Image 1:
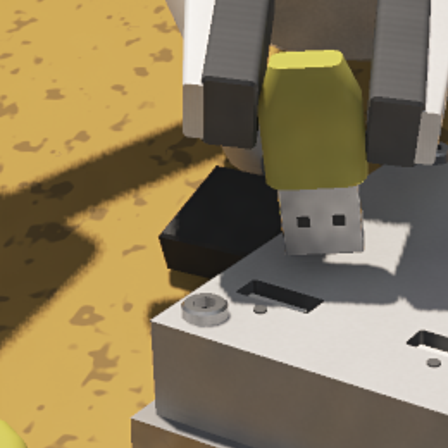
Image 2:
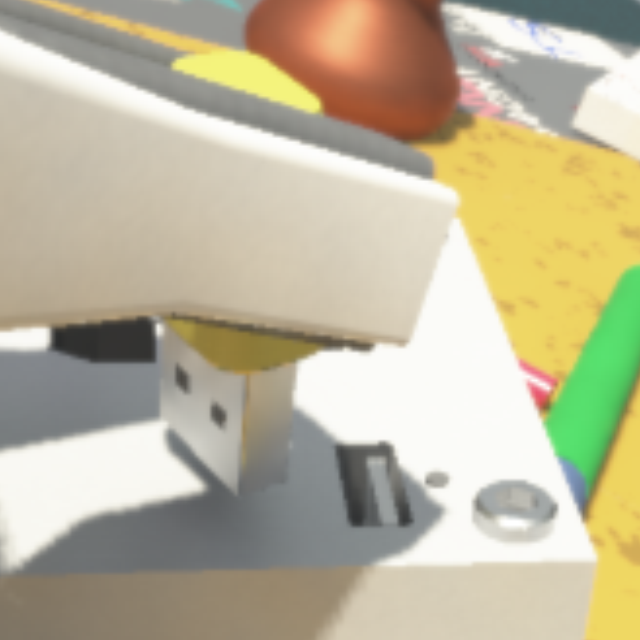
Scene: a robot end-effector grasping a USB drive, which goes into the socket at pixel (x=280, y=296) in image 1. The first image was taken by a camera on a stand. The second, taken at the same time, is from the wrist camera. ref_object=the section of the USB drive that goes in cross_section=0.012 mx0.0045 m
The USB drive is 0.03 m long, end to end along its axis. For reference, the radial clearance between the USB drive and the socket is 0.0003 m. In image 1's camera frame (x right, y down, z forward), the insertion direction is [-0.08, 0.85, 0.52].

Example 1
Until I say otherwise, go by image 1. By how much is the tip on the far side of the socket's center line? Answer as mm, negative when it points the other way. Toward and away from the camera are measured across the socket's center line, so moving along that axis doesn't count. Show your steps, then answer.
Image 1: tip at (325, 248), socket at (280, 296)
Image 2: tip at (221, 449), socket at (372, 482)
Let g be the gap along the axis, d the offset away from image 1's camera, and s the offset to the right in image 1
s ≈ 6.8 mm
In image 1 it looks 7.3 mm out along the axis: 0.88 g + 0.47 d - 0.01 s = 7.3
In image 2 it looks 1.8 mm out along the axis: 0.84 g - 0.35 d + 0.41 s = 1.8
Solving: g = 3.0 mm, d = 10.0 mm
=> 10.0
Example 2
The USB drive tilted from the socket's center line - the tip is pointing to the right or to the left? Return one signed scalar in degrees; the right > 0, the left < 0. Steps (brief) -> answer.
Tip at (325, 248)
30 mm back along its center line: (305, 60)
If it were straight, that would be at (326, 60)
The difference has a component of 20.7 px to the left
At about 7.06 px/mm, that's 20.7 / 7.06 = 2.9 mm
Its rear end leans asin(2.9 / 30) = 6° that way, so its tip points to the right
=> 6
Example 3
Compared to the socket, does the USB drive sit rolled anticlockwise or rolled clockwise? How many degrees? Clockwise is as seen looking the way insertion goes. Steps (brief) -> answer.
Across its tip, its midline runs from (286, 250) to (364, 246)
Matched to the socket, that would run from (292, 241) to (359, 255)
So it's rolled about 29° anticlockwise
=> anticlockwise, 29 deg
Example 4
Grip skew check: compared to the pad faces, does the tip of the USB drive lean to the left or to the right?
right
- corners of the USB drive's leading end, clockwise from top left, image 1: (286, 243), (365, 239), (364, 253), (285, 257)
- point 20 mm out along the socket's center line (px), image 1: (278, 171)
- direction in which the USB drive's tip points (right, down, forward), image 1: [0.02, 0.85, 0.53]
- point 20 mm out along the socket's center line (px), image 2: (387, 254)
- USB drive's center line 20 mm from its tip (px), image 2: (237, 221)
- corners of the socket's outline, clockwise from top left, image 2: (333, 442), (393, 441), (414, 525), (349, 527)
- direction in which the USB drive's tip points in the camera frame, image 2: [-0.16, 0.78, 0.61]
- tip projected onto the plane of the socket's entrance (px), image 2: (221, 482)
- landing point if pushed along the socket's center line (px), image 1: (325, 266)
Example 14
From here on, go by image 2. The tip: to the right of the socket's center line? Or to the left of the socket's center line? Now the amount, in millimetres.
left, 12.0 mm
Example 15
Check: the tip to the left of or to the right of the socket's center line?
left
